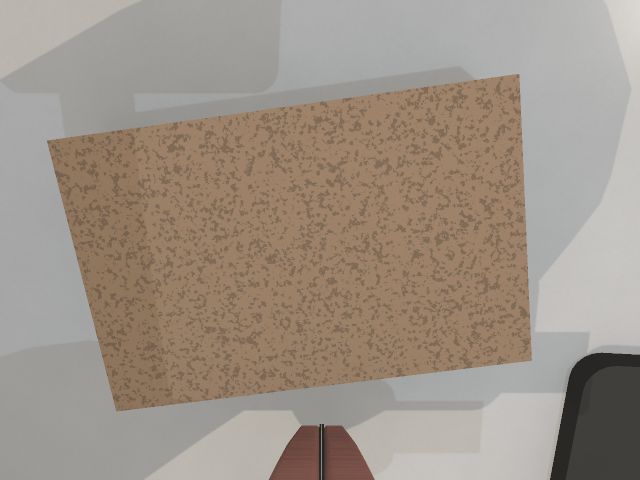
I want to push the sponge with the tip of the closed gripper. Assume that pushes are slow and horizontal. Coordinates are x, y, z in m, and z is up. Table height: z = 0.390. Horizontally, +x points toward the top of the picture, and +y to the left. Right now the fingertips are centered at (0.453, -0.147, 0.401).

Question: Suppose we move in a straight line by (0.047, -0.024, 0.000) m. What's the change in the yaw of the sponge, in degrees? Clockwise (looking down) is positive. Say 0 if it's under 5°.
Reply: -20

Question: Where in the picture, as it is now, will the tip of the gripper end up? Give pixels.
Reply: (408, 295)

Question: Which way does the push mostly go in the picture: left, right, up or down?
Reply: up

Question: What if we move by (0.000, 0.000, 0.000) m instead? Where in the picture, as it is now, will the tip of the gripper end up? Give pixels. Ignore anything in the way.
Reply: (321, 441)

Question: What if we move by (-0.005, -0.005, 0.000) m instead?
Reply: (337, 457)
